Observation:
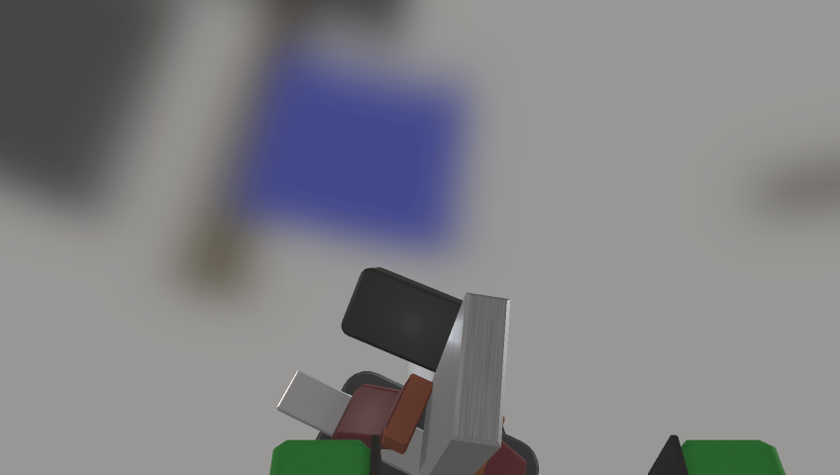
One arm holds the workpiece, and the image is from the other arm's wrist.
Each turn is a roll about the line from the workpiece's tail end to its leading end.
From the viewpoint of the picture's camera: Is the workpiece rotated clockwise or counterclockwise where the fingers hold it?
counterclockwise
